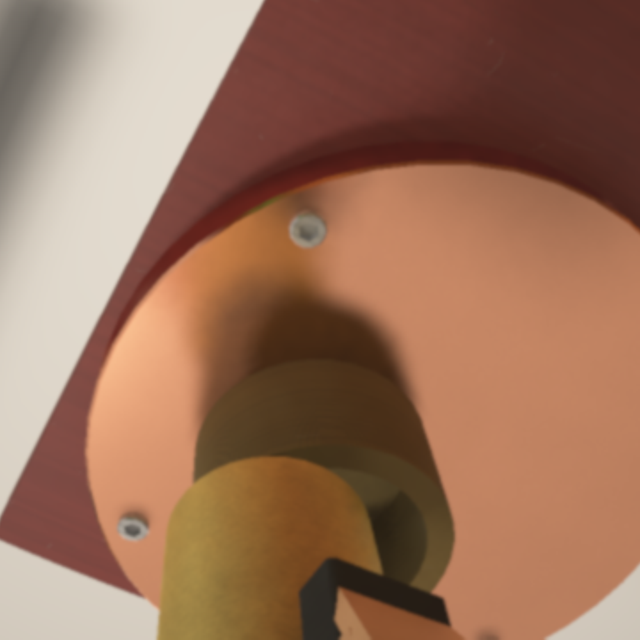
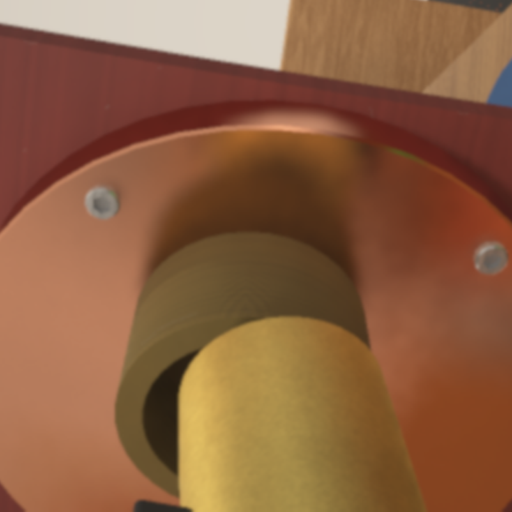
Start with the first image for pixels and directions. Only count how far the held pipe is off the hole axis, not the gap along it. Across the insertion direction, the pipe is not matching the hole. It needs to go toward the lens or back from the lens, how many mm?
Back from the lens, 10.5 mm.
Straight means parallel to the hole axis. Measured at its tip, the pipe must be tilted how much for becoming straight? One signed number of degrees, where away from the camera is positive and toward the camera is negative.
-5°
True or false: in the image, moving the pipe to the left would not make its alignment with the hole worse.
False
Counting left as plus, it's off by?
9.1 mm
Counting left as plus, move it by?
-9.1 mm
